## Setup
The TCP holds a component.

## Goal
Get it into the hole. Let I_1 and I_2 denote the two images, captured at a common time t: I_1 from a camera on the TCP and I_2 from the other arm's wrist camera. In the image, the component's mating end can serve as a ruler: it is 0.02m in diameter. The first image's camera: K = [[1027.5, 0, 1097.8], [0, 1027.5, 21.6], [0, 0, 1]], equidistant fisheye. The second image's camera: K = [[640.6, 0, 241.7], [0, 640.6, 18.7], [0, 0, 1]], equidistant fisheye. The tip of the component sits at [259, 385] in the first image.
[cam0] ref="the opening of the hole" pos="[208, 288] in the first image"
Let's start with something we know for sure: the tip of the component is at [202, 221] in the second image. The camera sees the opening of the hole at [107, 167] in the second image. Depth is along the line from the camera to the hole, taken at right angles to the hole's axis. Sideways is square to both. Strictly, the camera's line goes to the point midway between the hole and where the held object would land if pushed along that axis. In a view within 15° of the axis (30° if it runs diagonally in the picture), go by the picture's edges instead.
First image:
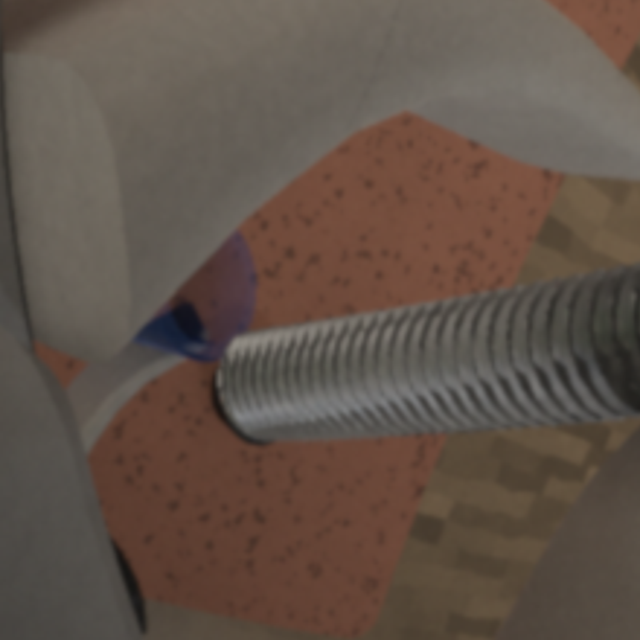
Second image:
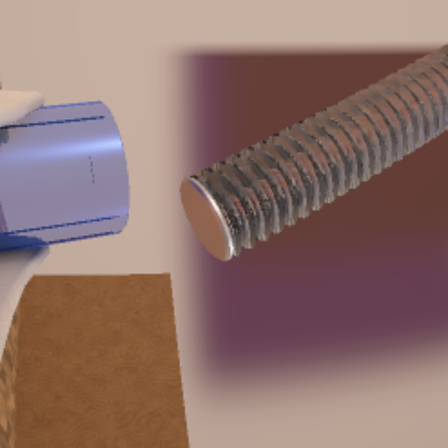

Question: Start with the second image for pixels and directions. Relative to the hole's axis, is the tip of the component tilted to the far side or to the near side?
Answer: far side
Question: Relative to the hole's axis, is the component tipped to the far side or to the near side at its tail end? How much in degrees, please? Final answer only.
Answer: 5.0 deg to the near side
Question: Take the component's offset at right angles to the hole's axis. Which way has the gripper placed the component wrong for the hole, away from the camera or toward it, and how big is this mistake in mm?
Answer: Toward the camera, 5.5 mm.
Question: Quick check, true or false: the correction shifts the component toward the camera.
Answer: False
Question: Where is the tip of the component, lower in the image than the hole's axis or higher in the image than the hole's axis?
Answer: lower
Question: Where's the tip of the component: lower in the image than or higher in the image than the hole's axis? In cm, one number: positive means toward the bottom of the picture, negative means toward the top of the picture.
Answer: 1.42
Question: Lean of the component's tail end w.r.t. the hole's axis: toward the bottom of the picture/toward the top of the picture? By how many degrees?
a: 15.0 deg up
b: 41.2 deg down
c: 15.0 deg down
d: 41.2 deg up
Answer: a
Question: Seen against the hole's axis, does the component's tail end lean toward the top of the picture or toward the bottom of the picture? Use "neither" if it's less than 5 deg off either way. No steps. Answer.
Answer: up
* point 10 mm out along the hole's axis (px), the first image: [240, 295]
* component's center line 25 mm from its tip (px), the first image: [334, 378]
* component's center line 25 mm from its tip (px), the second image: [298, 170]
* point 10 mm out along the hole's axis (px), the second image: [152, 160]
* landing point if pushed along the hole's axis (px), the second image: [127, 235]
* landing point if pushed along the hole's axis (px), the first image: [206, 370]
